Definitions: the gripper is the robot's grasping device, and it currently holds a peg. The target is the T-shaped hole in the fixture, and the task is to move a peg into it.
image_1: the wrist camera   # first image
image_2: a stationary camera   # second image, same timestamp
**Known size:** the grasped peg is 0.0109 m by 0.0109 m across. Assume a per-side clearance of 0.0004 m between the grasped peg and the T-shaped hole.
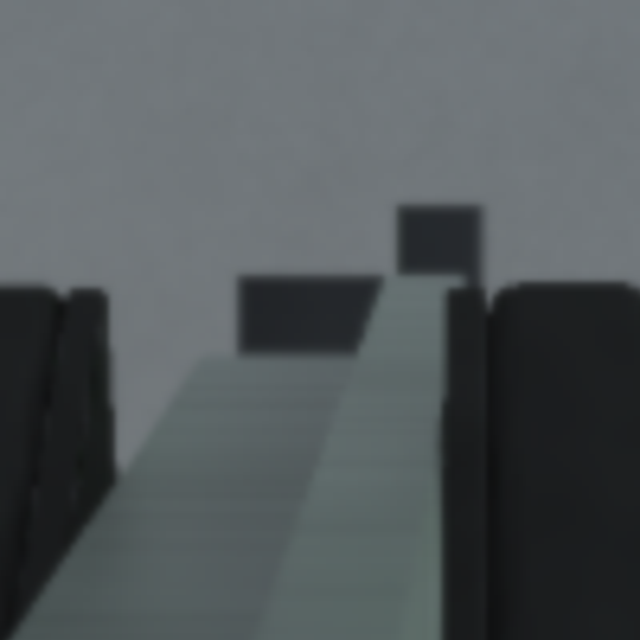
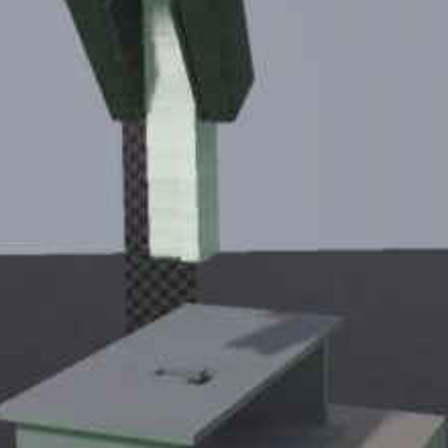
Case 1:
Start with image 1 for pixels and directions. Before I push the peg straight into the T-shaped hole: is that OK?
Yes. It's lined up and straight, so push it straight in.
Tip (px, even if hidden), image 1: (333, 409)
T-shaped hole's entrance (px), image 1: (359, 331)
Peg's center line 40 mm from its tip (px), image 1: (260, 608)
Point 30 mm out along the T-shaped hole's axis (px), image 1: (328, 430)
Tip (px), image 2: (181, 258)
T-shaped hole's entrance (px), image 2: (185, 373)
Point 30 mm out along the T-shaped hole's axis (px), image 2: (182, 216)
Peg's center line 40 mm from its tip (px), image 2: (176, 43)
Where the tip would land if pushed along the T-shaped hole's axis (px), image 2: (184, 374)
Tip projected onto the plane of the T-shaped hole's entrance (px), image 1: (355, 338)
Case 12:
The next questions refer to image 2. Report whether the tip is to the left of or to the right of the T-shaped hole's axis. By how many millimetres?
Left, 0.3 mm
